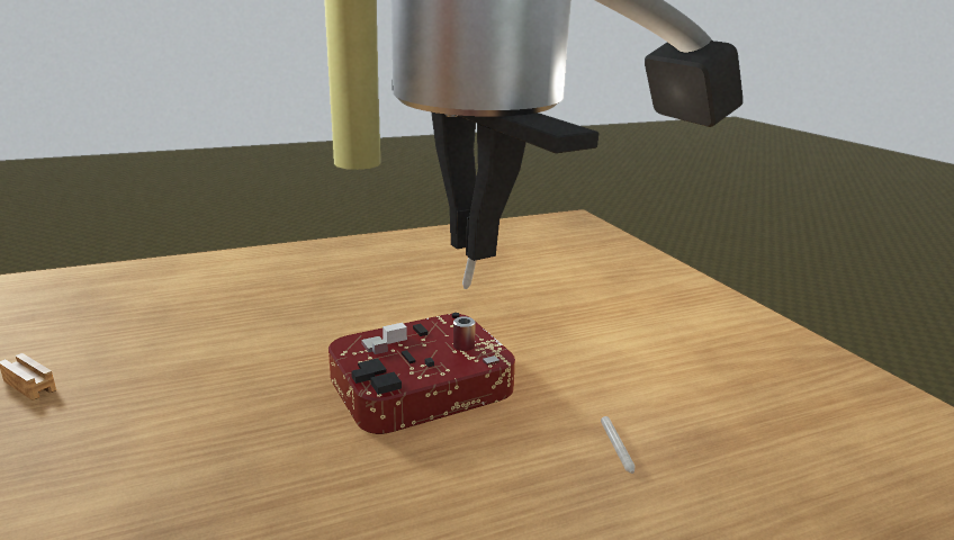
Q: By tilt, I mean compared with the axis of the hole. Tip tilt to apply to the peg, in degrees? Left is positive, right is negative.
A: -12°
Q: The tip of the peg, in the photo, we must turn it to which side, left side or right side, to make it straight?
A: right
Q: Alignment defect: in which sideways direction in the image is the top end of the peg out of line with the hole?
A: Right
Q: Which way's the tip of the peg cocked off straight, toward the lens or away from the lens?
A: Toward
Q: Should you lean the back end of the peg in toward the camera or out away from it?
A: toward
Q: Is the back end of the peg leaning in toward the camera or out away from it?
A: away
